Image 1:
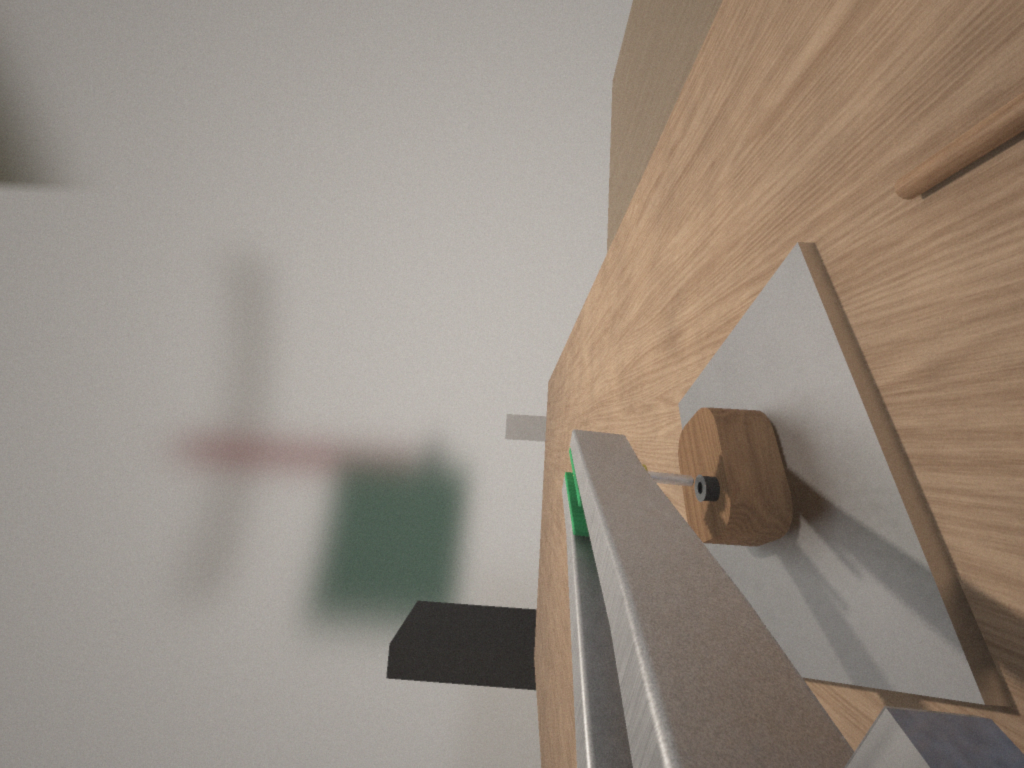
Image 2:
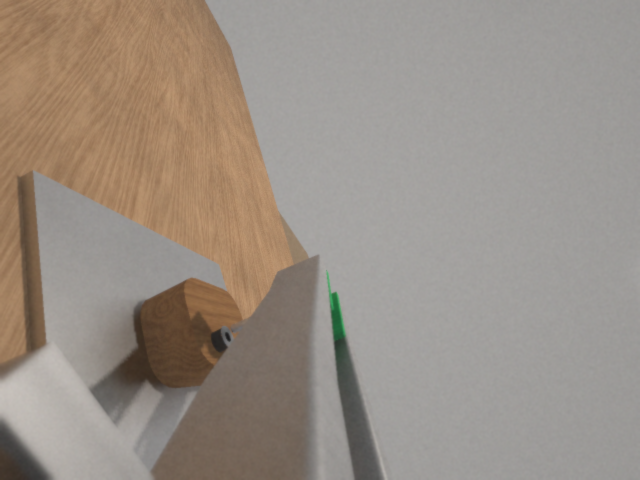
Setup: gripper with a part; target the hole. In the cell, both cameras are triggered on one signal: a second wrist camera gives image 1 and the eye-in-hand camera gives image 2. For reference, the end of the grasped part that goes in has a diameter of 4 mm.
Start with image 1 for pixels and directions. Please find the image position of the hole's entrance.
(700, 488)
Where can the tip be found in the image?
(692, 481)
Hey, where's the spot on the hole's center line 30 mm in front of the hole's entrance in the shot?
(616, 482)
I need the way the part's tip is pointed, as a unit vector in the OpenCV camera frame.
[0.99, 0.10, -0.01]
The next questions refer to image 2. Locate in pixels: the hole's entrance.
(227, 336)
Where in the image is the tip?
(232, 329)
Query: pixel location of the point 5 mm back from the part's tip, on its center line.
(242, 325)
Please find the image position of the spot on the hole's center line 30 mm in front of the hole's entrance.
(292, 305)
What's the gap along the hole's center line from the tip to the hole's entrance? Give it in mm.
1.2 mm
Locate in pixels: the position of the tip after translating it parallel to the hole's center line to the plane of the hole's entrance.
(229, 330)
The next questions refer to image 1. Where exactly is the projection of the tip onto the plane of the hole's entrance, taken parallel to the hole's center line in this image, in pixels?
(695, 481)
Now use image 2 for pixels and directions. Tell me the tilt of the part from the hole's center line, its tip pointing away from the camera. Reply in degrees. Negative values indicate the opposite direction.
-1
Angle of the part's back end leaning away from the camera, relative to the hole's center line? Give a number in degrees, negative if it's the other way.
1
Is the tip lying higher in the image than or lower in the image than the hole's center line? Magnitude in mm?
1.9 mm higher
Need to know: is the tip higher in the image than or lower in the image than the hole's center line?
higher
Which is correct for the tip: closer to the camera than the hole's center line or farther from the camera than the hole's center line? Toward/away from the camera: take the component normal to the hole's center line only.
farther
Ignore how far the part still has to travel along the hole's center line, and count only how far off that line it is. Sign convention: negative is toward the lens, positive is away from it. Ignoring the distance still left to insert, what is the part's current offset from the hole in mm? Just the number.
4.1
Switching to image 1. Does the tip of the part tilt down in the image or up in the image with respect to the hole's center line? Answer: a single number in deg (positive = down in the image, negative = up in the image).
2
